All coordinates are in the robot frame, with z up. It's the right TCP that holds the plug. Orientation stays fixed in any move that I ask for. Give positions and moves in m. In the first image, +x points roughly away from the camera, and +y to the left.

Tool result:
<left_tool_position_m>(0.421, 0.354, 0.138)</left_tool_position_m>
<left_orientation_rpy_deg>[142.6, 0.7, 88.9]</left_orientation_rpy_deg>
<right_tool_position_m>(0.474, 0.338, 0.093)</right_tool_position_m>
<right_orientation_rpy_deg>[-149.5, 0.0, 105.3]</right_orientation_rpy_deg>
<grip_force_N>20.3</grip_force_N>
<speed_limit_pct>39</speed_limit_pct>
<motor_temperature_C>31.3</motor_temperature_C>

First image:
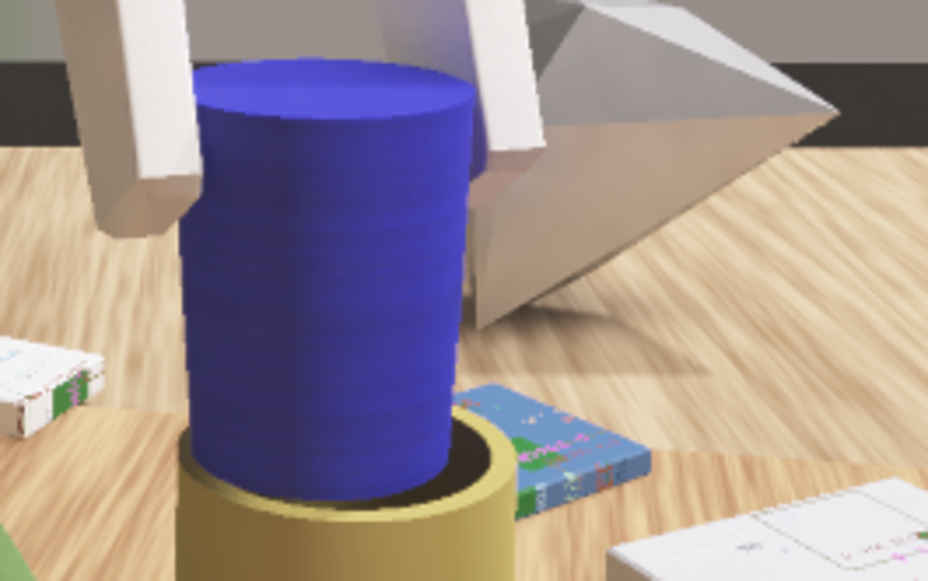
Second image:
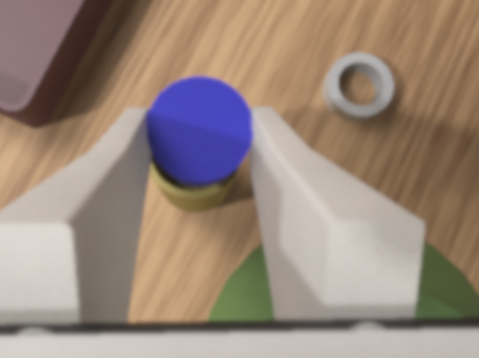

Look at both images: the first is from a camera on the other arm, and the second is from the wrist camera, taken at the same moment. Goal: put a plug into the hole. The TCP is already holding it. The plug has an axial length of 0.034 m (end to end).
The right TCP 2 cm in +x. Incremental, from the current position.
(0.020, 0.000, 0.000)

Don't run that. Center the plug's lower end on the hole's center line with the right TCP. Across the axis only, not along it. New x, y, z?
(0.474, 0.336, 0.093)

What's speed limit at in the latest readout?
39%
